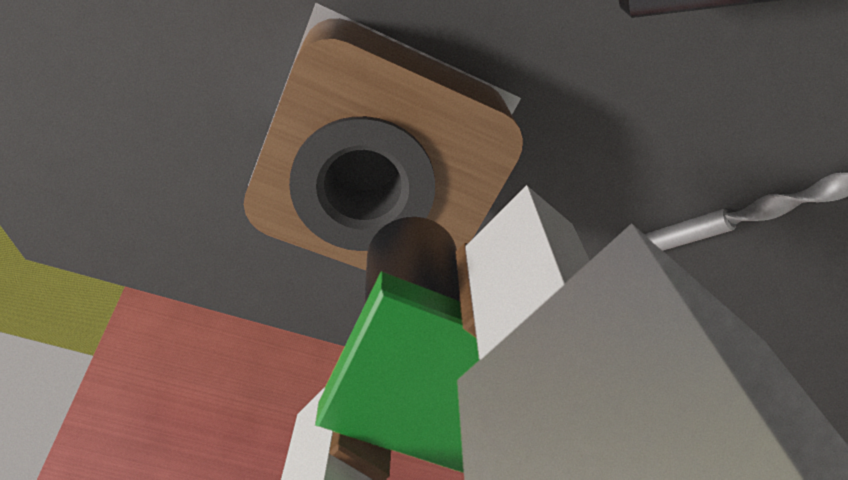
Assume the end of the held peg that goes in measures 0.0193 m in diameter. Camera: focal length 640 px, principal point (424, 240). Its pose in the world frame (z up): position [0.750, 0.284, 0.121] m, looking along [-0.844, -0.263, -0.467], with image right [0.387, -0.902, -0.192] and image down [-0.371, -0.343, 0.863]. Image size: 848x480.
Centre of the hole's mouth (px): (362, 189)
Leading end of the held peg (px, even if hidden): (412, 254)
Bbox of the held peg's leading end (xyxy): [376, 222, 447, 286]
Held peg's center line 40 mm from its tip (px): (422, 362)
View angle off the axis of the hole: 26 degrees
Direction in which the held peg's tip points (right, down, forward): [-0.06, -0.40, 0.91]
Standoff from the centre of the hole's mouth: 0.0274 m
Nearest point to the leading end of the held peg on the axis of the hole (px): (360, 245)
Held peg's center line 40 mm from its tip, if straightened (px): (423, 384)
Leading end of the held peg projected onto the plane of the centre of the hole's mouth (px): (407, 198)
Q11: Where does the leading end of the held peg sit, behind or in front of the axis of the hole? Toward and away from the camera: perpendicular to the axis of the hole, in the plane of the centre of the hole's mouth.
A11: Behind
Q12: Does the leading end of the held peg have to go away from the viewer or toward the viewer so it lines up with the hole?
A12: Toward
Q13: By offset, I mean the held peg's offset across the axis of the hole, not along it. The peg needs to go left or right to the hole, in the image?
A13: Left
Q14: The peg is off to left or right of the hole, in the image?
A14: Right
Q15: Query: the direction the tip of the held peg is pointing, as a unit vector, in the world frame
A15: [-0.65, -0.05, -0.76]
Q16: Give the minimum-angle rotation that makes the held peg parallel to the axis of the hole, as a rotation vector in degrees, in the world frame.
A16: [2, -6, -2]
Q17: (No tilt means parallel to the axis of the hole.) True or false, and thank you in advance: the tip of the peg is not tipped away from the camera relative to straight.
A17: False
